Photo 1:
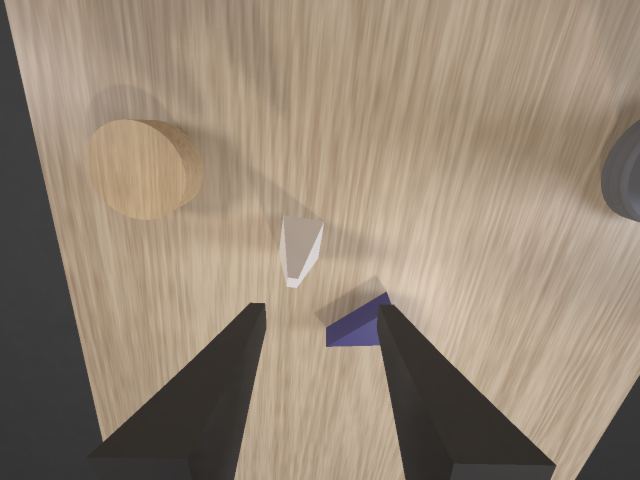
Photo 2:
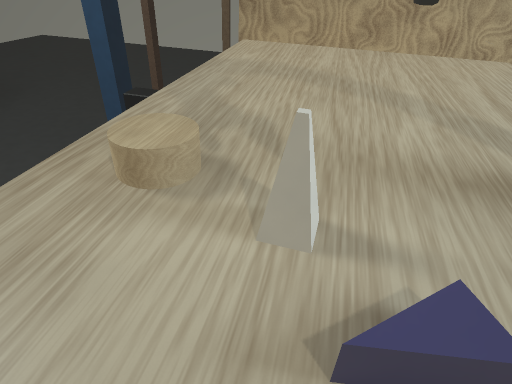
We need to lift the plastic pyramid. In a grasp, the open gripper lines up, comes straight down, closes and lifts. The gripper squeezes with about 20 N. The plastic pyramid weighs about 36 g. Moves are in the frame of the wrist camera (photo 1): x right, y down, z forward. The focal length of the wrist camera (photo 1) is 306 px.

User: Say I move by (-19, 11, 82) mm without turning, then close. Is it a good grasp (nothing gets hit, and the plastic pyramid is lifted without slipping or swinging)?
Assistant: No.
